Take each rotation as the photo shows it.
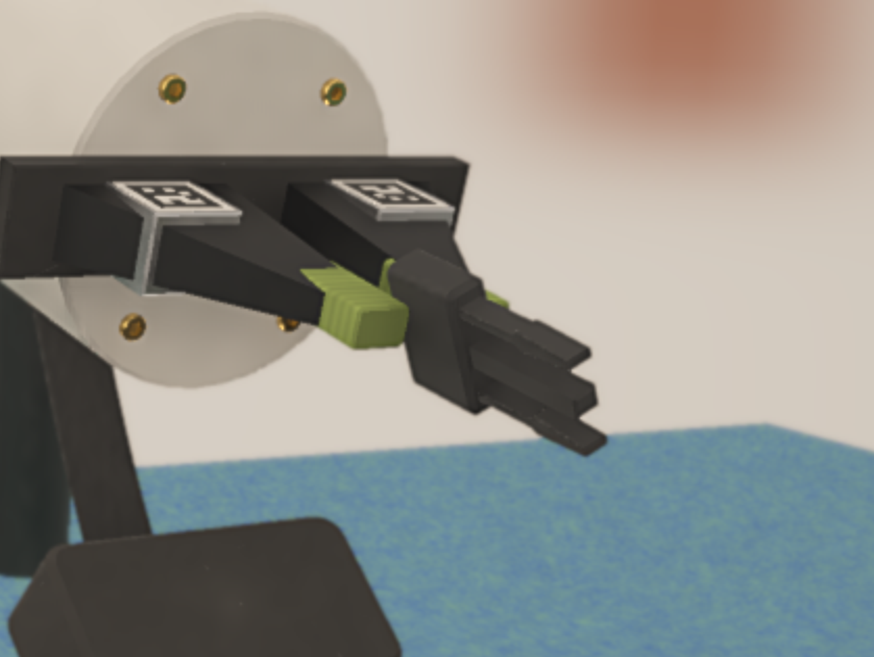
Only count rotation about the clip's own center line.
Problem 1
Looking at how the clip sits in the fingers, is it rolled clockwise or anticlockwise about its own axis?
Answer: anticlockwise
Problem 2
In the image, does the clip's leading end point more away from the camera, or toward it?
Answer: toward
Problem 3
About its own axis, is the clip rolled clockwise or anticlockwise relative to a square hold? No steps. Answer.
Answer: anticlockwise
